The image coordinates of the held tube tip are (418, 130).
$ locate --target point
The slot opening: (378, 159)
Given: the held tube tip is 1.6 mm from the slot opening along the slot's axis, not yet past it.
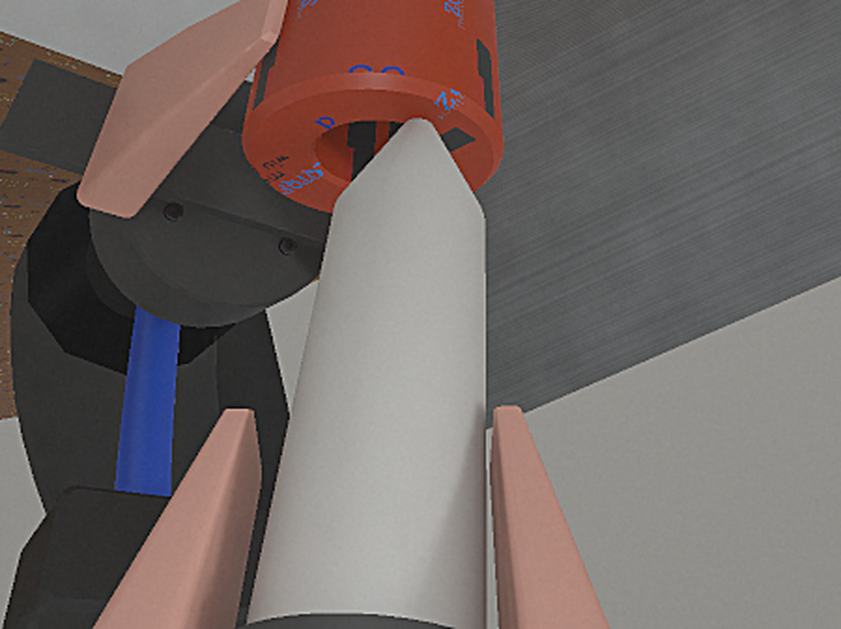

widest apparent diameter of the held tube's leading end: 33 px
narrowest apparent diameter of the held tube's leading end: 24 px
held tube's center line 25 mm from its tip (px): (407, 233)
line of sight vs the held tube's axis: 42.5°
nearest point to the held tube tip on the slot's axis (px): (378, 166)
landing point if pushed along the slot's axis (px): (418, 123)
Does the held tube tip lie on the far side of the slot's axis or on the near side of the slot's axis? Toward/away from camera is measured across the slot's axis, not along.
near side
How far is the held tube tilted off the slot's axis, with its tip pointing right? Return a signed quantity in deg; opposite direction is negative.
3.6
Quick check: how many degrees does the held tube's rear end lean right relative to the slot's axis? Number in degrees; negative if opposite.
-3.6
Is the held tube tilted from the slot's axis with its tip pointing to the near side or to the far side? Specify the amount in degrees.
13.4° to the far side
